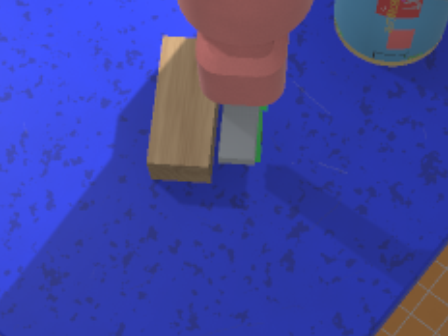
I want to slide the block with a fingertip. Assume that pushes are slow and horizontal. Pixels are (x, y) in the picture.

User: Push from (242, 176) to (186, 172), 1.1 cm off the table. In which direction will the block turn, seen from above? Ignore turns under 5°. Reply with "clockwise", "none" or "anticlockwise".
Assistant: clockwise
